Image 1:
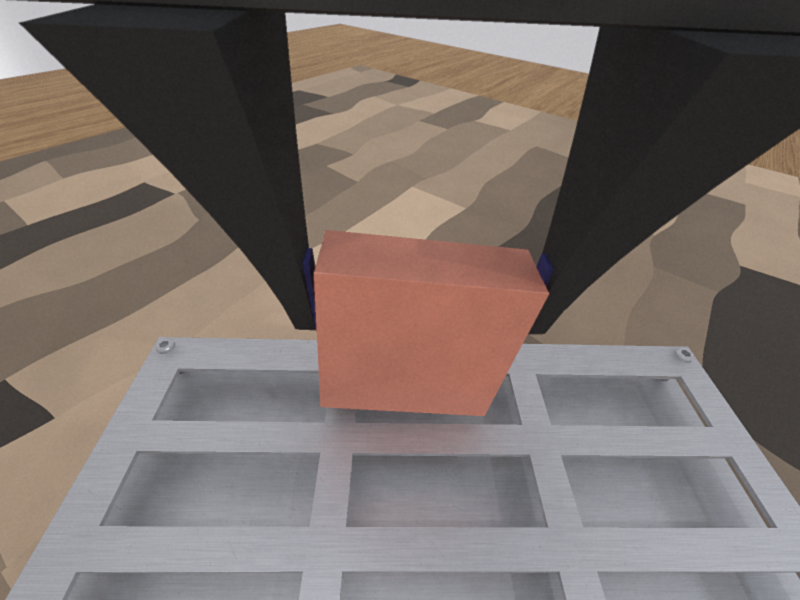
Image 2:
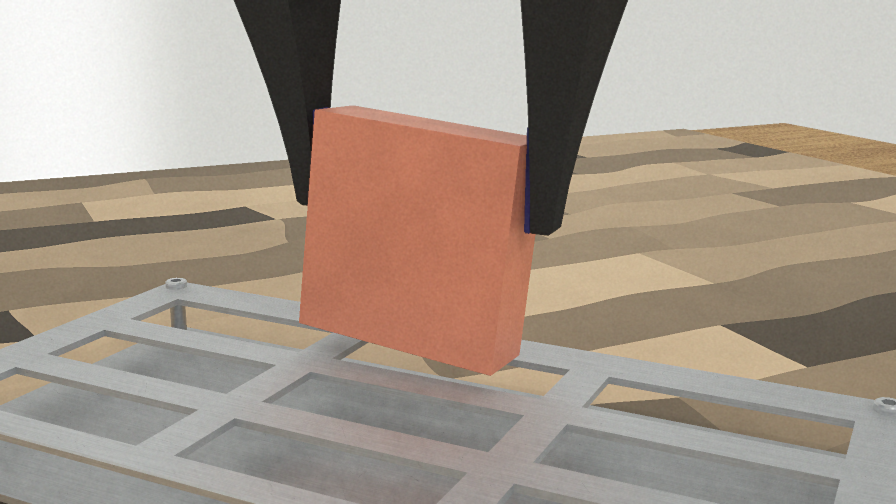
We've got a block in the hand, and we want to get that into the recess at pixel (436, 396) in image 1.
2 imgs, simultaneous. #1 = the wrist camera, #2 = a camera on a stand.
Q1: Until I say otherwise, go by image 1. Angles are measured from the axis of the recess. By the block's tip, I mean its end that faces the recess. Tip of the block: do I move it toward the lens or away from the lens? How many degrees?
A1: Away from the lens, 4.0°
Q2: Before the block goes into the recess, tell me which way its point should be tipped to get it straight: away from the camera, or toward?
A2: Away
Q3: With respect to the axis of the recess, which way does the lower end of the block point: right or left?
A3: left
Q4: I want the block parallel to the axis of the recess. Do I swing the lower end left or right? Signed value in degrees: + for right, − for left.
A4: 4.2
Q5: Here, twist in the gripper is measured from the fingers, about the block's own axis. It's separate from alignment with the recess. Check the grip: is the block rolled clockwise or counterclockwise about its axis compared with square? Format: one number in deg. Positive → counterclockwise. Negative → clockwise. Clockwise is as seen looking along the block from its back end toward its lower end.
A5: 0.1
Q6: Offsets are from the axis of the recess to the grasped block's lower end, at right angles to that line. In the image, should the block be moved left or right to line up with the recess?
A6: Right
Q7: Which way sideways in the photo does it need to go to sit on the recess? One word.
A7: right
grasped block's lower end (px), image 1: (403,388)
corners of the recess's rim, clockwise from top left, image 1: (359,371), (509,373), (522,424), (354,422)
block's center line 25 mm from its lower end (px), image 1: (413,344)
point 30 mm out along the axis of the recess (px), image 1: (447,348)
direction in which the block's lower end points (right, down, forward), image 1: [-0.12, 0.74, 0.67]
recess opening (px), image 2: (449,364)
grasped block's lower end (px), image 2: (407,339)
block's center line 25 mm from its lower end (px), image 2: (417,250)
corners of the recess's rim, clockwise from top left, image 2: (332,358), (371,334), (570,369), (540,399)
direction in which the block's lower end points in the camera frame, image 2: [-0.11, 0.96, 0.25]
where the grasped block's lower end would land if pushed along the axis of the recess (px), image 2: (407,355)
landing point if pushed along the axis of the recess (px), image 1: (402,395)
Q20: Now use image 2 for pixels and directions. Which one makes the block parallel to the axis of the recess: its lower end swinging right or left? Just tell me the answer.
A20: right
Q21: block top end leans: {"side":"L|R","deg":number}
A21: {"side":"R","deg":5.8}
